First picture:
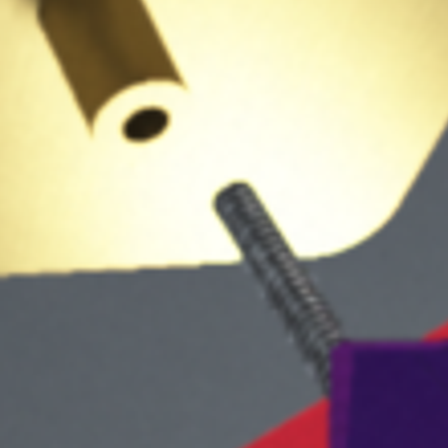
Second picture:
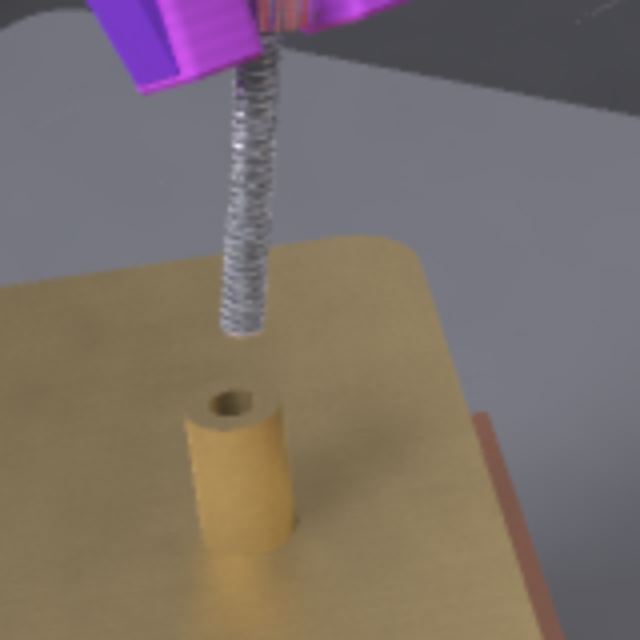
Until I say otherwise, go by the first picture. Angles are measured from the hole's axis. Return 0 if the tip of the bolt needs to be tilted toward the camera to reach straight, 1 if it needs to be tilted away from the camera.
0
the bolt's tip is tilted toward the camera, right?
no
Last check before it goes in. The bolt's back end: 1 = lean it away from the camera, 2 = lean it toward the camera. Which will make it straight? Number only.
1
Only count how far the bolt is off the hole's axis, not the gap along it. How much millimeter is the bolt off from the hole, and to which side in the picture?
3.6 mm to the right
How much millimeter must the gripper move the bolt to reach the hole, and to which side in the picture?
3.6 mm to the left
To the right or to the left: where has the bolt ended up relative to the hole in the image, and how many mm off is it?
To the right, 3.6 mm
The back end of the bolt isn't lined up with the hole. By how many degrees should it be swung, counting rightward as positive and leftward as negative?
-4°
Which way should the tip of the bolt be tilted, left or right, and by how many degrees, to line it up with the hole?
Right, 4 degrees
